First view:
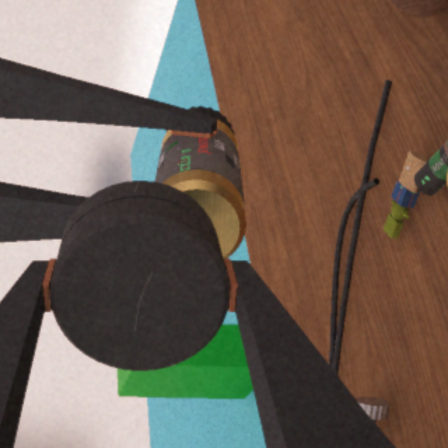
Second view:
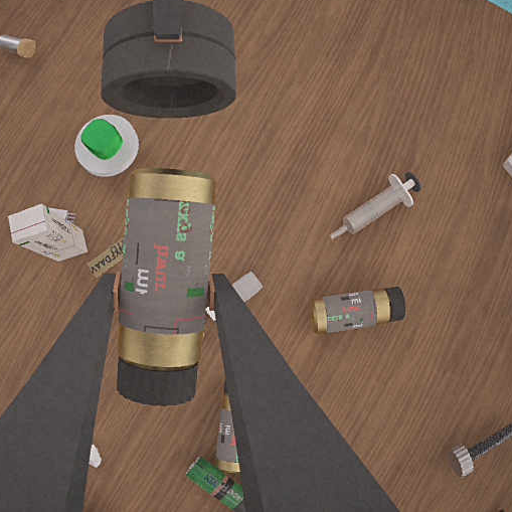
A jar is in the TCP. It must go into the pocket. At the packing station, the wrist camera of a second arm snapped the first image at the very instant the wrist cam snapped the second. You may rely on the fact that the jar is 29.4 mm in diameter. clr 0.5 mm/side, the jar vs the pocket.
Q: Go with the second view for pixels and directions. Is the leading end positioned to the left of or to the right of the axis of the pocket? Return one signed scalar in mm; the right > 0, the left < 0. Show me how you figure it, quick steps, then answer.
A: Leading end at (173, 173), pocket at (168, 97)
Gap along the axis ≈ 20.6 mm
Pushed straight in, it lands at (173, 114)
Its miss has a component of 4.8 px to the right
Scale that way ≈ 3.07 px/mm
Offset = 4.8 / 3.07 = 1.6 mm
Answer: 1.6
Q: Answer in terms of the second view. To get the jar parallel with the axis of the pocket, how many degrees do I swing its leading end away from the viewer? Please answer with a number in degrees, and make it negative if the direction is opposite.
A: 6
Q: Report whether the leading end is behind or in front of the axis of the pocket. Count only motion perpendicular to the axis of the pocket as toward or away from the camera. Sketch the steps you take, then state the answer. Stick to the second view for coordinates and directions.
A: The second view: leading end at (173, 173), pocket at (168, 97)
The first view: leading end at (196, 228), pocket at (140, 255)
Let g be the gap along the axis, d the offset away from the second view's camera, and s the offset to the right in the second view
s ≈ 1.6 mm
In the second view it looks 25.1 mm out along the axis: 0.94 g + 0.35 d = 25.1
In the first view it looks 16.6 mm across the axis (right is positive): 1.0 d + 0.01 s = 16.6
Solving: g = 20.5 mm, d = 16.6 mm
Answer: behind
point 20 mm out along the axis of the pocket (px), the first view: (140, 225)
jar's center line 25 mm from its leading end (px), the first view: (198, 192)
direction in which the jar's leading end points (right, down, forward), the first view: [-0.10, 0.47, -0.88]
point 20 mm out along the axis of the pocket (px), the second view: (168, 160)
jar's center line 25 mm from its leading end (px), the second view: (167, 247)
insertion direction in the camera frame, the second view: [0.00, -1.00, 0.05]
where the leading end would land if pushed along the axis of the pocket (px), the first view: (202, 259)
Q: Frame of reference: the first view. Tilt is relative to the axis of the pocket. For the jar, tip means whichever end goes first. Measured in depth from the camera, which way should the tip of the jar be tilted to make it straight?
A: Toward the camera
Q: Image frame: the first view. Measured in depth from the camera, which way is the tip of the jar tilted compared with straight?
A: Away from the camera
